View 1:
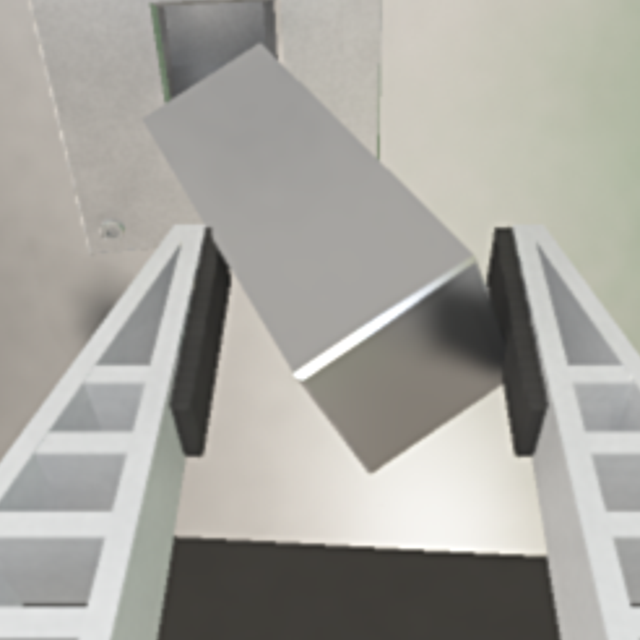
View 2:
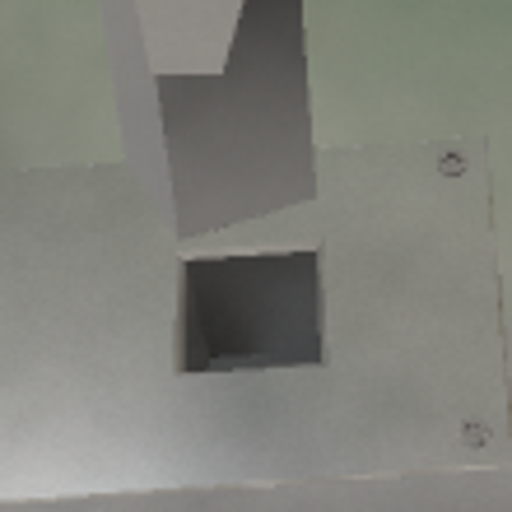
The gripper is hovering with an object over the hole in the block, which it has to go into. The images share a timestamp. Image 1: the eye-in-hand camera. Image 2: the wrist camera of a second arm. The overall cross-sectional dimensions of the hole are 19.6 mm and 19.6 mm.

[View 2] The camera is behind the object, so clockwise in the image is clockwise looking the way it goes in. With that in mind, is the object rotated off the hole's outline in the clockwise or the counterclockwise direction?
It's rotated off in the counterclockwise direction.

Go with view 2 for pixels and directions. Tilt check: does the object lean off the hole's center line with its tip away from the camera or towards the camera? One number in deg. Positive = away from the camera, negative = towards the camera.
-14

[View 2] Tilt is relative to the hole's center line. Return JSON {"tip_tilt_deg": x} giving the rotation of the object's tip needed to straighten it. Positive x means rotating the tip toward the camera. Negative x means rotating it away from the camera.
{"tip_tilt_deg": -14}

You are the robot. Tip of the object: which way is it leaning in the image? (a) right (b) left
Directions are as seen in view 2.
b

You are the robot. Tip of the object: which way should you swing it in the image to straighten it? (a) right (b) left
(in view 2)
a

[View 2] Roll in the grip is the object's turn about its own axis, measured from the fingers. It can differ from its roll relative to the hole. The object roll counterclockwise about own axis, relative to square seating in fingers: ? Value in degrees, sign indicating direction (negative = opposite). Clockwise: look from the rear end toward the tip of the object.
23

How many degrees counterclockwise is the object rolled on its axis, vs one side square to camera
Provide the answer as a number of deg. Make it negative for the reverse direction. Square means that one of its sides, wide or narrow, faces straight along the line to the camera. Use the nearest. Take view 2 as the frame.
18

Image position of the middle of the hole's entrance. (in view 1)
[222, 63]

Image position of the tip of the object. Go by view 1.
[233, 133]

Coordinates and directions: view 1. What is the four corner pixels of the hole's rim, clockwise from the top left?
[156, 8], [275, 2], [281, 112], [173, 120]

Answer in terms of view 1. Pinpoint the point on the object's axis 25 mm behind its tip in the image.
[298, 218]

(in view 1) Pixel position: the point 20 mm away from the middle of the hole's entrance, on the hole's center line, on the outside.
[229, 108]

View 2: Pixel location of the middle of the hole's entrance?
[250, 306]

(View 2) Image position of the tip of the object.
[220, 180]

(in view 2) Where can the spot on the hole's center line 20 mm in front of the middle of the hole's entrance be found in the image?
[231, 223]

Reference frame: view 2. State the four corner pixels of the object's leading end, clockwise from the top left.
[129, 163], [257, 124], [313, 199], [181, 240]

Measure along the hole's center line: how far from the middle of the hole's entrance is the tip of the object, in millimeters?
29.4 mm

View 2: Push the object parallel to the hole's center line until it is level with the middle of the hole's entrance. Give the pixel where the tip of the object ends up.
[249, 306]

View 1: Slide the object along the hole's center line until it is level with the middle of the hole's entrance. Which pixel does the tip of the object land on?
[222, 62]

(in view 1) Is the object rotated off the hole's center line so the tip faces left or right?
left
